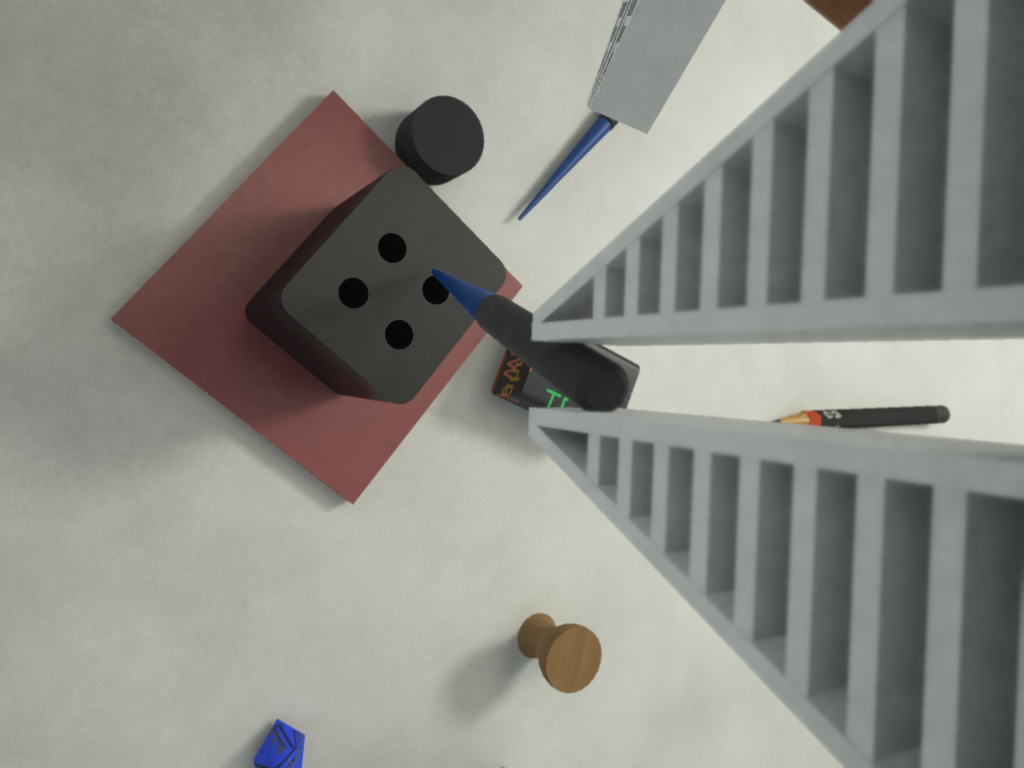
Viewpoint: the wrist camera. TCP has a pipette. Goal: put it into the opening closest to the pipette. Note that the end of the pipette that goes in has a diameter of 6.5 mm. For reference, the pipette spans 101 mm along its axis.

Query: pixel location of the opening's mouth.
(435, 290)
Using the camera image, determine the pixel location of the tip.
(433, 271)
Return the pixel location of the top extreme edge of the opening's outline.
(432, 275)
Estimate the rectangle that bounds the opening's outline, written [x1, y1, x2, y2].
[422, 275, 449, 304]
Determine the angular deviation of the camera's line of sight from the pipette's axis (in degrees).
14 degrees
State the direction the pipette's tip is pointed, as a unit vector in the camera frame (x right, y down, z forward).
[-0.30, -0.28, 0.91]
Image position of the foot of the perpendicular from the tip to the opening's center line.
(444, 288)
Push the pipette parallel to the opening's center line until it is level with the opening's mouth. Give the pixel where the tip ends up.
(425, 273)
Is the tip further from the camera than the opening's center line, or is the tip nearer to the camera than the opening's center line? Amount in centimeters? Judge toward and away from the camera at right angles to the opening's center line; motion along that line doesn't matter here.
nearer, 0.16 cm
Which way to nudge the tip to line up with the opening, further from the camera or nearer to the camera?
further
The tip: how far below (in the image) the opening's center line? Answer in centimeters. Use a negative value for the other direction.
-0.45
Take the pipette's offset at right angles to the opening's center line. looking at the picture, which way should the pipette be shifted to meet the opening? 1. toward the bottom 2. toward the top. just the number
1
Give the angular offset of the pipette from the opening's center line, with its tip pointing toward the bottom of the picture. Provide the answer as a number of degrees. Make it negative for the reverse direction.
-11
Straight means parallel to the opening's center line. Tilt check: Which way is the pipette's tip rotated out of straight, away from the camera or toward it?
The tip is rotated 13° away from the camera.
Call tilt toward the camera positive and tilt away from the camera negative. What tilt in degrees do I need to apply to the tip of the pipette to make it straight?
+13°
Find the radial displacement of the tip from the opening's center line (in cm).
0.48 cm
